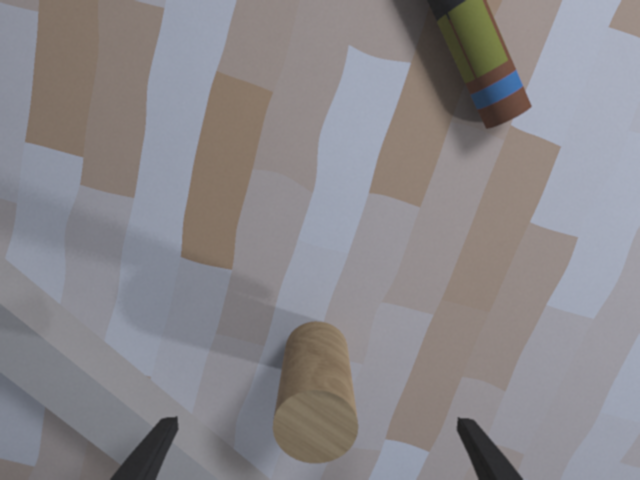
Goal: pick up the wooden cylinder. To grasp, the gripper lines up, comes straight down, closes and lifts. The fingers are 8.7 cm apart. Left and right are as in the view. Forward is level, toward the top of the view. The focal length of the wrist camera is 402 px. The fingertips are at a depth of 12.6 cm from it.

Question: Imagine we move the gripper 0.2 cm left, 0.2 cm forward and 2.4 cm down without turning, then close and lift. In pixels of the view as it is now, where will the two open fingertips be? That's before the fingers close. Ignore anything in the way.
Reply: [195, 374] and [431, 375]

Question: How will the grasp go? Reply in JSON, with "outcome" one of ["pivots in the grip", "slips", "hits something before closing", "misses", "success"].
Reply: {"outcome": "success"}

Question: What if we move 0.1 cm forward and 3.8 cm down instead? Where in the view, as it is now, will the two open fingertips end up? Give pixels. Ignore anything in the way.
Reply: [210, 356] and [425, 357]

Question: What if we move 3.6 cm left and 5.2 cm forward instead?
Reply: [34, 262] and [344, 264]

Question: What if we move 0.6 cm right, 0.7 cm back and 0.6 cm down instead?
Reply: [204, 427] and [468, 428]

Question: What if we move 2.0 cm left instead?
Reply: [115, 422] and [394, 423]
